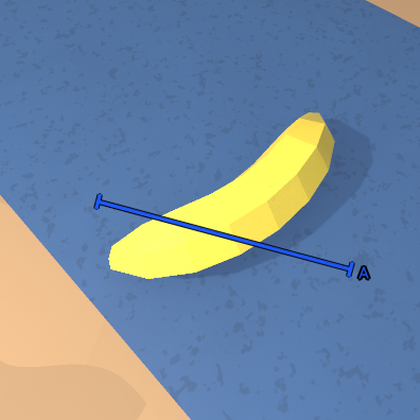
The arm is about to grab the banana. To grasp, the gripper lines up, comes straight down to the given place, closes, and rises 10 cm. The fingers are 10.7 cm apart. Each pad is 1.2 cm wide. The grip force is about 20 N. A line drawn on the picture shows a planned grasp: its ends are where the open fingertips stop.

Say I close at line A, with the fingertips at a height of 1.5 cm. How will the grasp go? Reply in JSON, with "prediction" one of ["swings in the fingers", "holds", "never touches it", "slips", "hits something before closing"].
{"prediction": "slips"}
